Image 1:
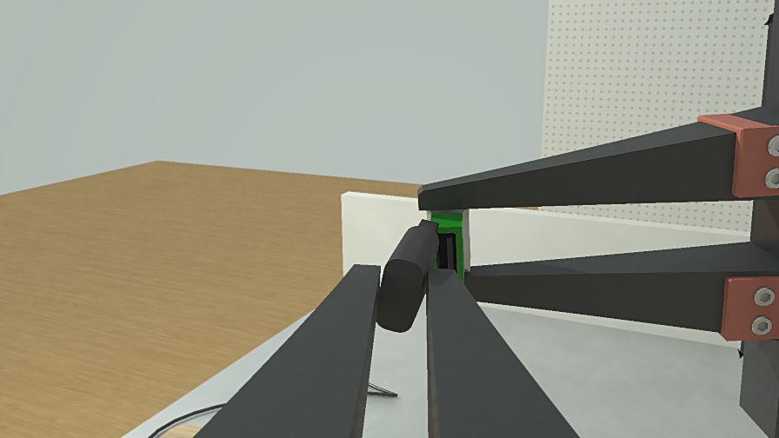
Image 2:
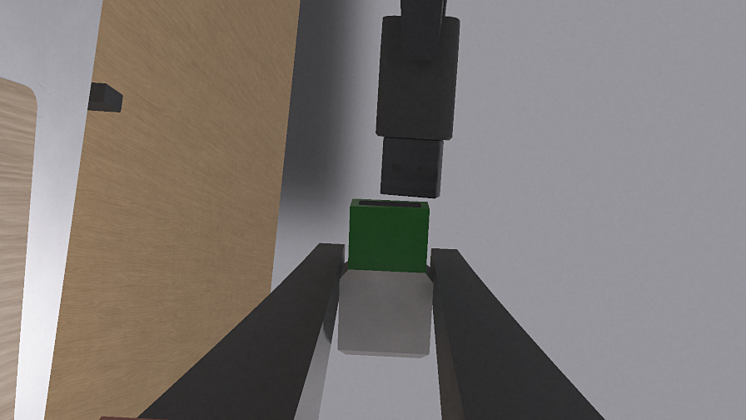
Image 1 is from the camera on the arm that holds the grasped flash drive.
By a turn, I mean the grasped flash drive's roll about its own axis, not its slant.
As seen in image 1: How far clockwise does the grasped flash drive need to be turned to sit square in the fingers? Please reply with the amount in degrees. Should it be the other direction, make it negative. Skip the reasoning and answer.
-8.7
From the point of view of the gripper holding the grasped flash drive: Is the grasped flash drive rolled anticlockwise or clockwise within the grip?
clockwise
